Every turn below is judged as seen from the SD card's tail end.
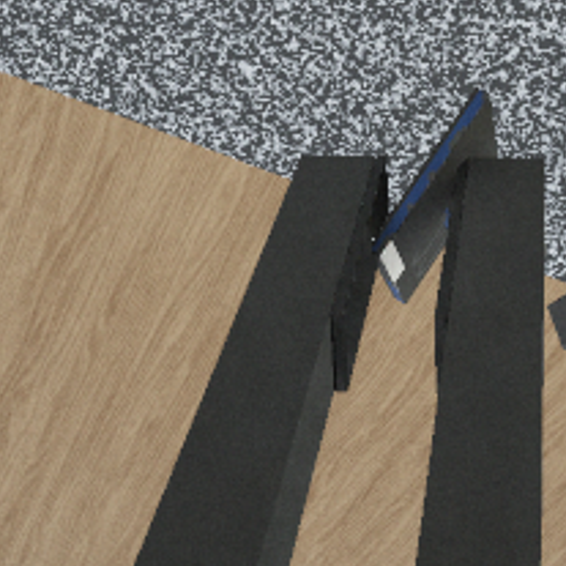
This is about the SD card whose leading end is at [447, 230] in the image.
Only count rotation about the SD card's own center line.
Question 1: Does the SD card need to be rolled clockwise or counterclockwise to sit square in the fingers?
counterclockwise
